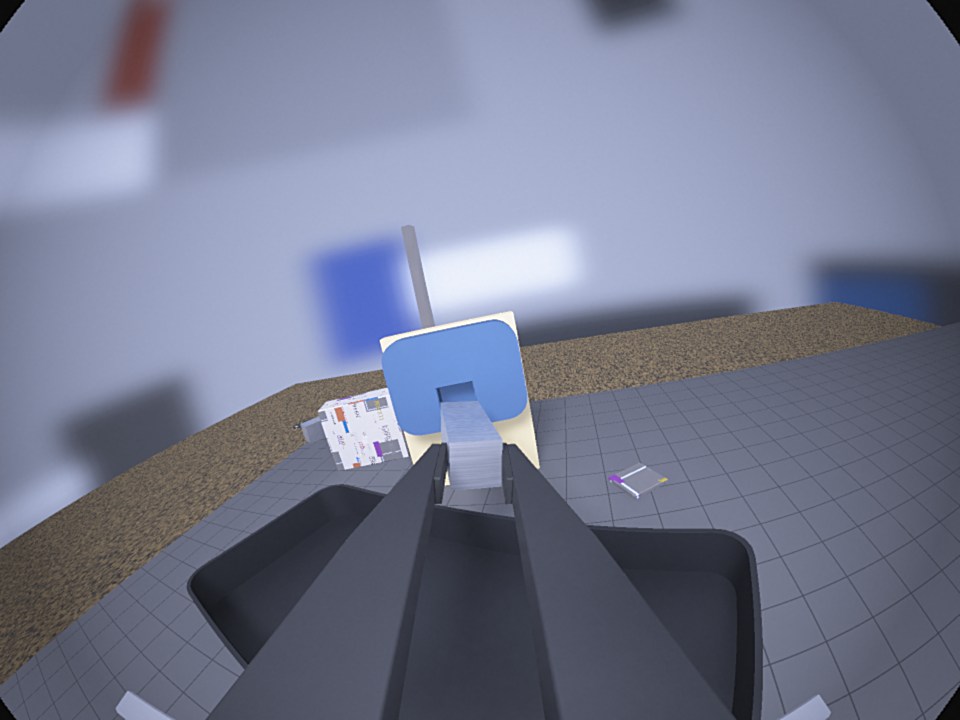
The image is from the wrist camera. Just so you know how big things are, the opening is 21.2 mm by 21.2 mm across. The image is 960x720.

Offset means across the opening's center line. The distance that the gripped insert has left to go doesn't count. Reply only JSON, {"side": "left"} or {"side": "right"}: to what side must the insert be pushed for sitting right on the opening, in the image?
{"side": "left"}

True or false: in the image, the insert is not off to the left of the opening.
True

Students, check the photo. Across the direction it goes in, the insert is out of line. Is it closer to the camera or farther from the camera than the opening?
Farther

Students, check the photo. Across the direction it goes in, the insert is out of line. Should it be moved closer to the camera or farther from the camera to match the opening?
Closer

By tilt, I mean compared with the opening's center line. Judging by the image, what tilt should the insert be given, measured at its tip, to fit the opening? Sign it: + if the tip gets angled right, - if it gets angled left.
8°

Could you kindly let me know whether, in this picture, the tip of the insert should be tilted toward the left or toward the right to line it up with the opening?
The tip should be tilted toward the right.

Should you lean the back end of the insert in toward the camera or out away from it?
away

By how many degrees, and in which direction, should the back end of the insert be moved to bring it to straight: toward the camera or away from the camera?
5°, away from the camera

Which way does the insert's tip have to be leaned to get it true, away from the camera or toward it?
Toward

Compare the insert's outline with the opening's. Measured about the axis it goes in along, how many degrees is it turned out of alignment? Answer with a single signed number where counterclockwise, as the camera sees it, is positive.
-12 degrees

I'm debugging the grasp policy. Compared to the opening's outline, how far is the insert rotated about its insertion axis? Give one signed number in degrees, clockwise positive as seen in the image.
12°
